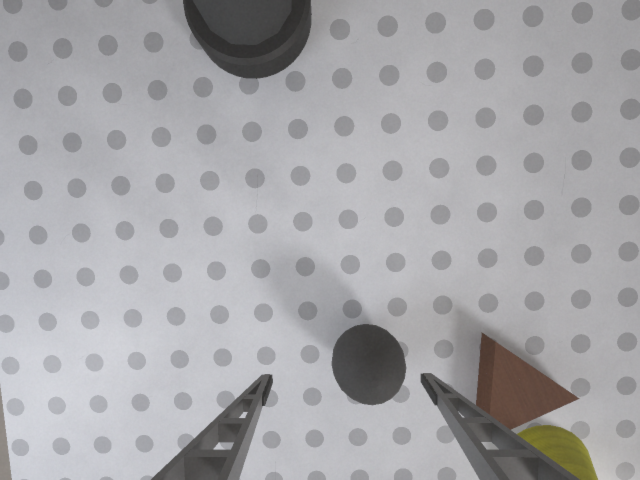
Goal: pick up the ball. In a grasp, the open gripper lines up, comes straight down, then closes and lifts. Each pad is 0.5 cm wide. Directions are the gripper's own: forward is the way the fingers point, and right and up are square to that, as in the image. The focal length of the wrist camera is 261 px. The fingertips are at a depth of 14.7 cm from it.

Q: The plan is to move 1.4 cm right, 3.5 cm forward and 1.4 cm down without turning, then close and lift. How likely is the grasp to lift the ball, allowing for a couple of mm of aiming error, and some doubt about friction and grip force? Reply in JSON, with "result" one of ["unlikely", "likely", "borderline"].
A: {"result": "likely"}

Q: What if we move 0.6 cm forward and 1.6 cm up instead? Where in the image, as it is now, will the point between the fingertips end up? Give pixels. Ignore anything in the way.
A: (344, 345)
